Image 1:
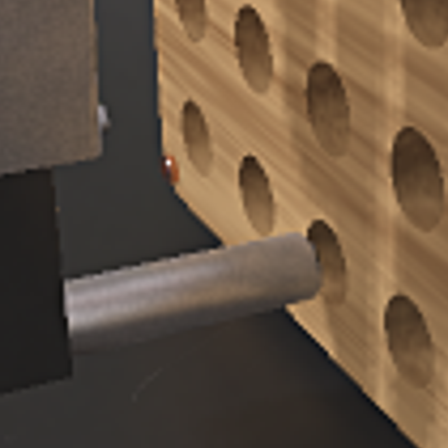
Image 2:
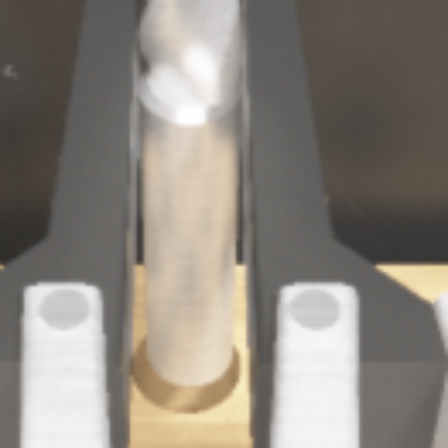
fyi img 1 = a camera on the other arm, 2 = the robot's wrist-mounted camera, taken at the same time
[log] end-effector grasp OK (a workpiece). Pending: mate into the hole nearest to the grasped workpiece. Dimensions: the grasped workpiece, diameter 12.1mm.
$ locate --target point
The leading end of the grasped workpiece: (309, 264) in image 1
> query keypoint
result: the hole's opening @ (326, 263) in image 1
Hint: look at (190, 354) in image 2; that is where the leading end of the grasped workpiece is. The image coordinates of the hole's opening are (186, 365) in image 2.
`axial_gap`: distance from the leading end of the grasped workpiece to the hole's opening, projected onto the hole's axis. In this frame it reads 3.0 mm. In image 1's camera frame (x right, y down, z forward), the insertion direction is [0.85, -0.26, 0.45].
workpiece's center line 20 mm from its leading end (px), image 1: (201, 289)
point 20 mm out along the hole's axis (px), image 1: (219, 288)
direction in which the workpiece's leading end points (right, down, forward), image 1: [0.85, -0.26, 0.45]
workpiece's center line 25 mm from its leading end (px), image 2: (190, 240)
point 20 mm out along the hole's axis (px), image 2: (186, 277)
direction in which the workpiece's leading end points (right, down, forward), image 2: [0.00, 0.74, 0.67]
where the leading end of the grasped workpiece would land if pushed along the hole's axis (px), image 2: (190, 366)
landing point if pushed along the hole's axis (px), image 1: (325, 260)
